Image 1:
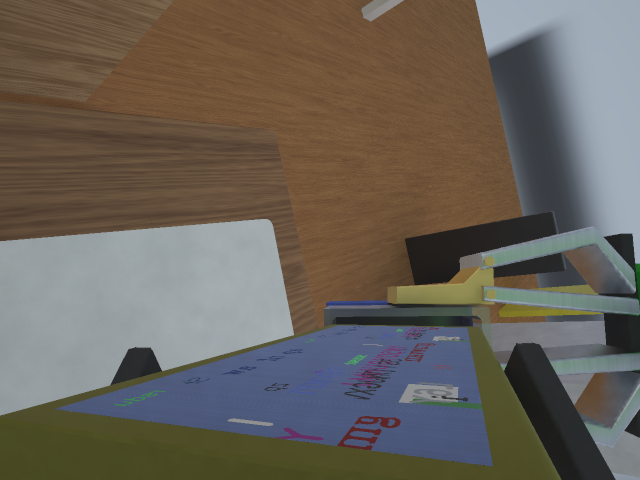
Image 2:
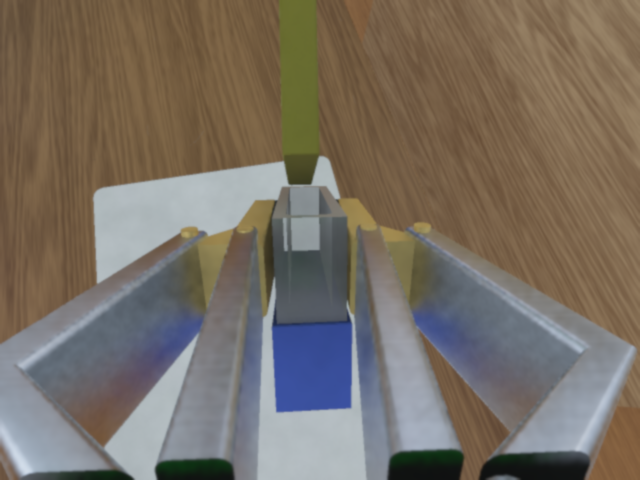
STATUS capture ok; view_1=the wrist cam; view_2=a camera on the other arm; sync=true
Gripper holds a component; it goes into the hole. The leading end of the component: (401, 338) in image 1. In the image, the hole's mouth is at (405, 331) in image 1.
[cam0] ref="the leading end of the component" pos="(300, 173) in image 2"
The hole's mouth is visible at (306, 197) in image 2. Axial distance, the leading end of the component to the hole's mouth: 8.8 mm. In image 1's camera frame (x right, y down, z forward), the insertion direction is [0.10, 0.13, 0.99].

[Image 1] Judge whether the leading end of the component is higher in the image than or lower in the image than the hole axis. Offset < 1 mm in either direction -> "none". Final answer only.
lower
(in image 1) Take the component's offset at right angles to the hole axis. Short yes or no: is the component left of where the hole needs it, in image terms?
Yes
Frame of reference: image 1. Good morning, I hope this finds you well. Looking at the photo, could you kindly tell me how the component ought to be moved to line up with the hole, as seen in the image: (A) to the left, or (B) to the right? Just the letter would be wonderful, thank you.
B
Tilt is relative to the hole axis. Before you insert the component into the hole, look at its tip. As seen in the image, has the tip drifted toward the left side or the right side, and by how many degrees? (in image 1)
The right side, 14 degrees
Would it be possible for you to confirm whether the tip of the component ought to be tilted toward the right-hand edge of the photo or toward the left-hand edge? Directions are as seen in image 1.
It ought to be tilted toward the left-hand edge.
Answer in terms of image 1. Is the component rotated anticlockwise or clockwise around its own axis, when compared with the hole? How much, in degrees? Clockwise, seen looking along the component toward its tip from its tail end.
0°
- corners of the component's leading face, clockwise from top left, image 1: (331, 325), (480, 327), (482, 353), (331, 347)
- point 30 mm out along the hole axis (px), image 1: (415, 340)
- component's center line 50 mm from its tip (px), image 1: (378, 357)
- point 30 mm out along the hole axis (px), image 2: (304, 113)
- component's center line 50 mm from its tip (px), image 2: (297, 39)
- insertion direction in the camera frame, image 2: [0.01, 0.97, 0.26]
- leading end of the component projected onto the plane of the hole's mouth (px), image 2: (301, 196)
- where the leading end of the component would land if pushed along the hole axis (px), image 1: (399, 335)
